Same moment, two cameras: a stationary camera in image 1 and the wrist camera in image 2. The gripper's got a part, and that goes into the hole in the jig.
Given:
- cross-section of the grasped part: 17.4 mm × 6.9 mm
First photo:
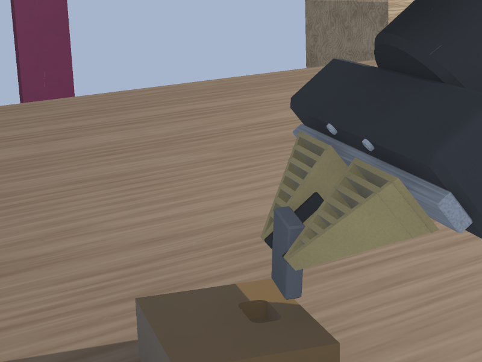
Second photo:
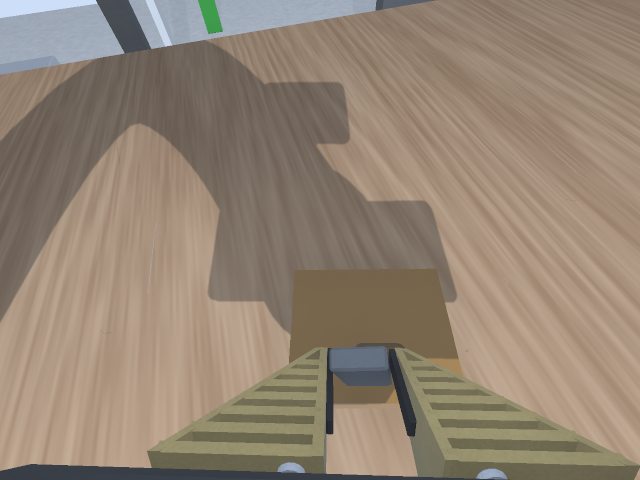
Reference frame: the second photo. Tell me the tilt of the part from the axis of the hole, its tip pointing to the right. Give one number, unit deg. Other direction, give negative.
11
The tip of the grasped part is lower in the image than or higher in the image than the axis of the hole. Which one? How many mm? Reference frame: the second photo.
9 mm lower
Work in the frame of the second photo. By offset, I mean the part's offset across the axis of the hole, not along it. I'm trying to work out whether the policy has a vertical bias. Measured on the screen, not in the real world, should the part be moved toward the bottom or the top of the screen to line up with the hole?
Top
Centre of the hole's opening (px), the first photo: (259,311)
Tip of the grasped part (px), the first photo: (286,288)
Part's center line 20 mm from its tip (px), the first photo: (288,242)
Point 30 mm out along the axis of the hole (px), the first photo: (256,238)
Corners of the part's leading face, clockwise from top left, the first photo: (273,278), (285,277), (299,297), (286,299)
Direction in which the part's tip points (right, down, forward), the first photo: [-0.02, 0.91, 0.42]
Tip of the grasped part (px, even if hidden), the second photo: (368,376)
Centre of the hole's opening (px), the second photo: (380,358)
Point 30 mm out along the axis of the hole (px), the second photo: (392,338)
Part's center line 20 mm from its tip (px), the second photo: (362,365)
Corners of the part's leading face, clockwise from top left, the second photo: (347,369), (388,368), (389,383), (347,384)
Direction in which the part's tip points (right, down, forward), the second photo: [0.24, 0.55, 0.80]
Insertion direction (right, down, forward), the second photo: [0.04, 0.56, 0.83]
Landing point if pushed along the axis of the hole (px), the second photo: (365,380)
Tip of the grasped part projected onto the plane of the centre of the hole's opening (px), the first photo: (286,314)
